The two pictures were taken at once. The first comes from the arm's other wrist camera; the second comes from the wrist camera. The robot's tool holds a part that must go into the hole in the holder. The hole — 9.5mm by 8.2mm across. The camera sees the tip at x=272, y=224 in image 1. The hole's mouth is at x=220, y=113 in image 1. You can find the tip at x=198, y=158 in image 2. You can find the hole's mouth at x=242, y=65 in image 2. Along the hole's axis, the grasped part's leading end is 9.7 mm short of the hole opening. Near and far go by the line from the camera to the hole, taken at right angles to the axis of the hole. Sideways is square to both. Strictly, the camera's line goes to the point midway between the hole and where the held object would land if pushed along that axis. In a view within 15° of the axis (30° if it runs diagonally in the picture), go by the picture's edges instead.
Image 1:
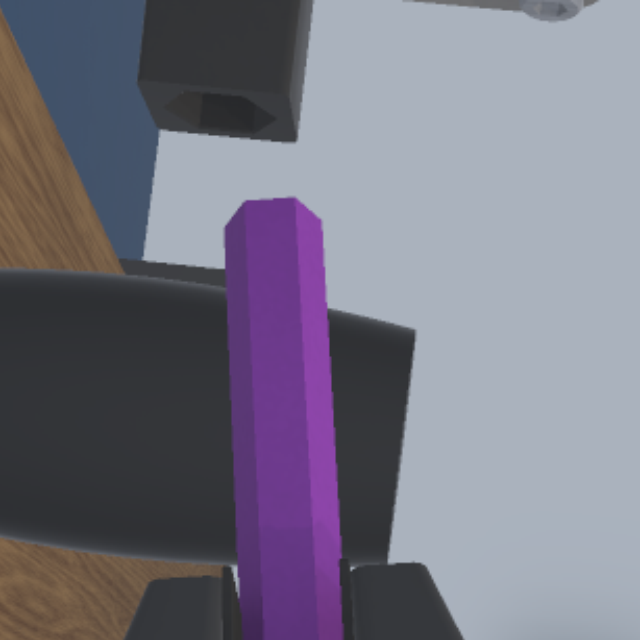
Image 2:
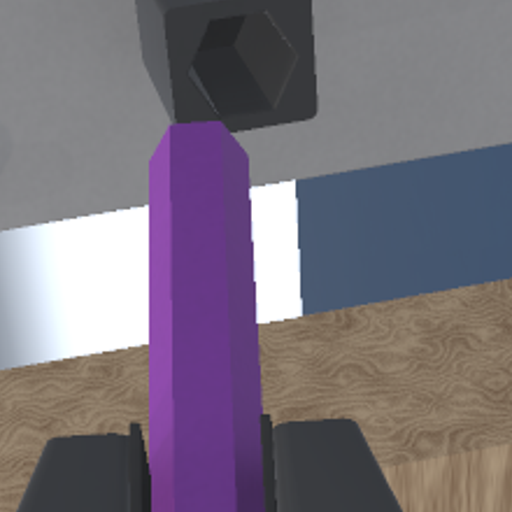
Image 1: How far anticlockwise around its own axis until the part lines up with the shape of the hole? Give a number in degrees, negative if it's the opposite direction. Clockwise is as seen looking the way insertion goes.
0.0
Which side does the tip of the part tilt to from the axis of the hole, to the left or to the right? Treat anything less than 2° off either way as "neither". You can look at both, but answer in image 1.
Left
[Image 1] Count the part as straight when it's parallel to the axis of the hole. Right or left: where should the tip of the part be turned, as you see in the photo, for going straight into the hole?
right
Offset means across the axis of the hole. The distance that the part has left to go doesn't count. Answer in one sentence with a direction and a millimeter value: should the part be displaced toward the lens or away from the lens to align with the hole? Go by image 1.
It should be displaced 4.4 mm away from the lens.
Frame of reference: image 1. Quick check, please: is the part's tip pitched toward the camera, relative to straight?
No
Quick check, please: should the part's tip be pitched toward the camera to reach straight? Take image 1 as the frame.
Yes
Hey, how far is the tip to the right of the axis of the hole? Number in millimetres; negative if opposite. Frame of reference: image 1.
5.4
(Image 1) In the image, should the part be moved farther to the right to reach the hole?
No
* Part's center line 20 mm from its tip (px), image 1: x=283, y=448
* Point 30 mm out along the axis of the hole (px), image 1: x=180, y=468
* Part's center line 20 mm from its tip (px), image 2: x=203, y=332
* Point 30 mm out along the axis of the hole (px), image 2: x=326, y=199
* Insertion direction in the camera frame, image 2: [-0.18, -0.60, 0.78]
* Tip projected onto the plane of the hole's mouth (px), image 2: x=178, y=118
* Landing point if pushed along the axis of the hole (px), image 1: x=286, y=104
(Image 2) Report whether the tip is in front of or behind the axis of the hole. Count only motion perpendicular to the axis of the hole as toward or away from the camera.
Behind
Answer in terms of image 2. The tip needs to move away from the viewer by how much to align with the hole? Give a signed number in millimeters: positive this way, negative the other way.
-1.0
